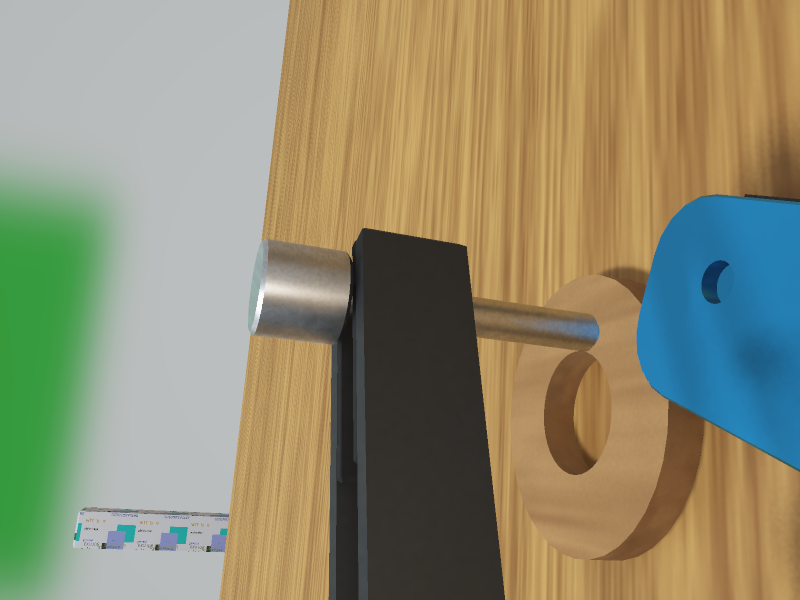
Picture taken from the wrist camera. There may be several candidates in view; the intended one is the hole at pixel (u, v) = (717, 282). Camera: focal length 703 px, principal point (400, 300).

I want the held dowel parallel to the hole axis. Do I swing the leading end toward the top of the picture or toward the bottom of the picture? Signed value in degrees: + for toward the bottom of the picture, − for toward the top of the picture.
0
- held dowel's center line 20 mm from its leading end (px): (463, 315)

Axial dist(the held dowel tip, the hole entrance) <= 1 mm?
no
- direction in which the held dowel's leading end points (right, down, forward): [0.95, 0.13, 0.30]
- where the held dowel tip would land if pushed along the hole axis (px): (678, 345)
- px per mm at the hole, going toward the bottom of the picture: 7.1
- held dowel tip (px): (592, 333)
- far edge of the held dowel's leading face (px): (585, 331)
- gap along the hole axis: 14.7 mm

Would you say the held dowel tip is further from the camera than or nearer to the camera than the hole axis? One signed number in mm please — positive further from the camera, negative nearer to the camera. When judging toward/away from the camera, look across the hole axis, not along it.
5.7

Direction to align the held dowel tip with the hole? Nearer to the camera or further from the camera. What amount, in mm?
5.7 mm nearer
